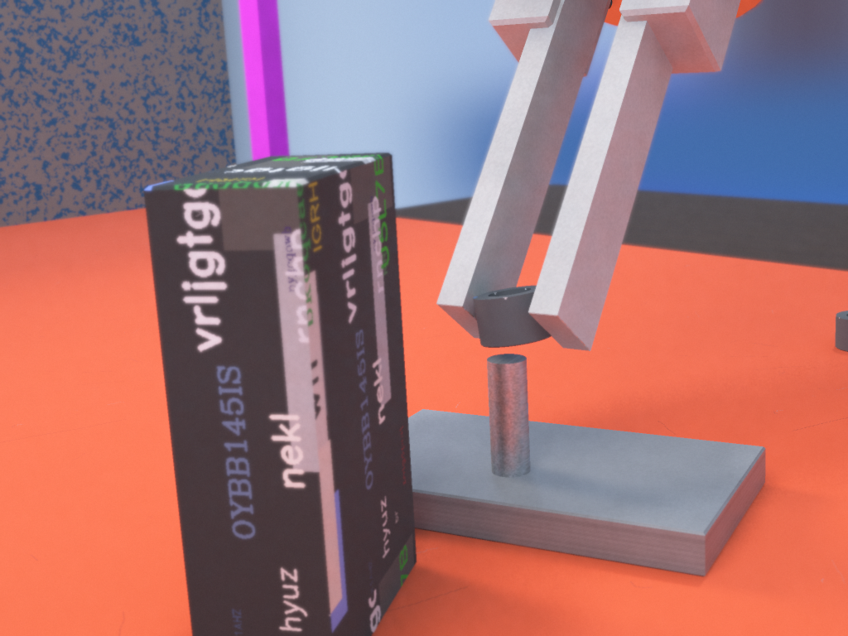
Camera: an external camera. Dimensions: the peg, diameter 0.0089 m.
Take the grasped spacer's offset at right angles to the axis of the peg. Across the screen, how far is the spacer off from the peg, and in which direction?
2.5 mm to the right
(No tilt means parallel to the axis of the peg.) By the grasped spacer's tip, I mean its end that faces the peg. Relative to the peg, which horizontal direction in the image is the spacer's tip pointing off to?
Right
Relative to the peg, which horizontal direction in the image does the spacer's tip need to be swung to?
Left
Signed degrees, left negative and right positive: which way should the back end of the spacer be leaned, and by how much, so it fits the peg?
+7°
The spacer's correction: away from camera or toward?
Toward the camera.
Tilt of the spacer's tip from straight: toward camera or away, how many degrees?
Toward, 5°
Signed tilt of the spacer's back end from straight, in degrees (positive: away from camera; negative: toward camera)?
+5°
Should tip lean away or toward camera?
away
